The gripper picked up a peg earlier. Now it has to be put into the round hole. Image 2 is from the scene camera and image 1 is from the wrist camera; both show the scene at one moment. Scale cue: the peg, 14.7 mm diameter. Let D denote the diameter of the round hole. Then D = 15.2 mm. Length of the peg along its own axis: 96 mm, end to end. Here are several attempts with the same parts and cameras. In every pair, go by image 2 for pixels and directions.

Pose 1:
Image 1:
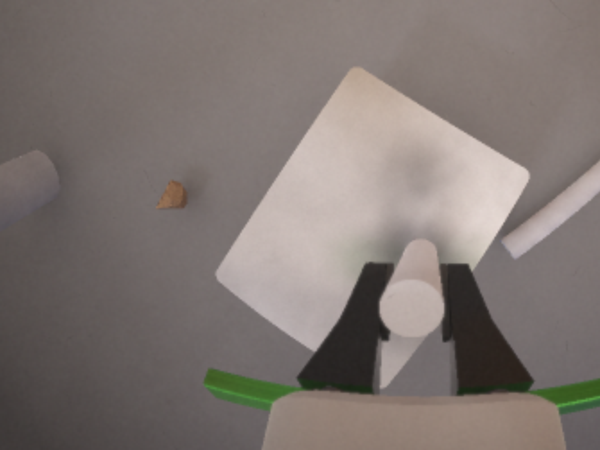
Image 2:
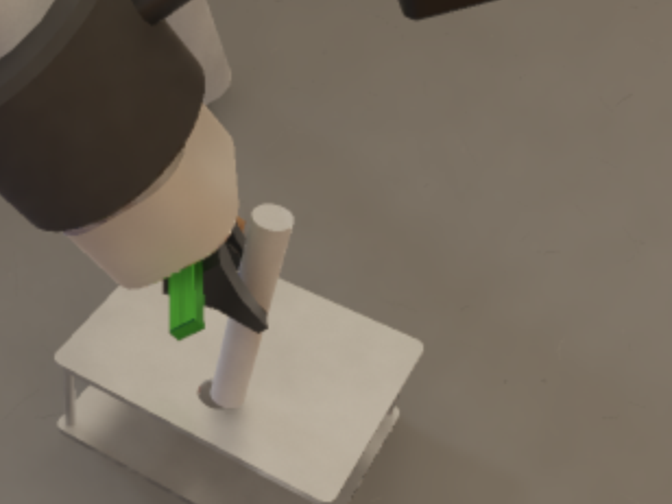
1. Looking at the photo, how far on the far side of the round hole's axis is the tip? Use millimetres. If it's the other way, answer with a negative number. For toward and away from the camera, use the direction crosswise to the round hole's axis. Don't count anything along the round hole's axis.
-0.6
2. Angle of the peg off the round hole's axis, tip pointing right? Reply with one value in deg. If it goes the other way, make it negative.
-4
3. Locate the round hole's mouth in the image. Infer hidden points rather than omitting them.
(217, 393)
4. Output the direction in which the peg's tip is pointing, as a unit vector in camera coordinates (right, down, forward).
[-0.10, 0.69, 0.71]
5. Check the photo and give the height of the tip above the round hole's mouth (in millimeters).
1.0 mm

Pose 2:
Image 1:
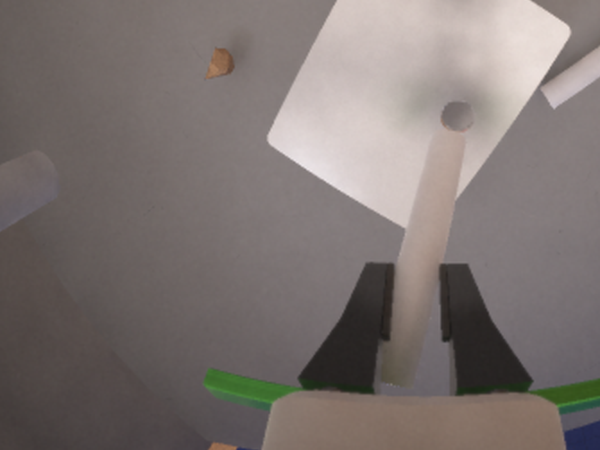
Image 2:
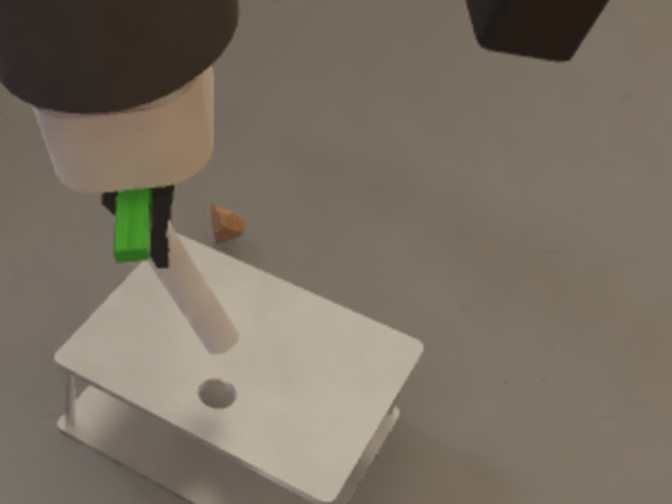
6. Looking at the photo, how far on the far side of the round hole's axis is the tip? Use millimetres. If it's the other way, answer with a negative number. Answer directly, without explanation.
3.1
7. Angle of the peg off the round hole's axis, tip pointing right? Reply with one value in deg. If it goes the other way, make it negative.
32
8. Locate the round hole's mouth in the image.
(217, 393)
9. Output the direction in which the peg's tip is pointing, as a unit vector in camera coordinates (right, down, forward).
[0.49, 0.68, 0.54]
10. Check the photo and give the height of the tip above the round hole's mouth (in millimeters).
29.3 mm
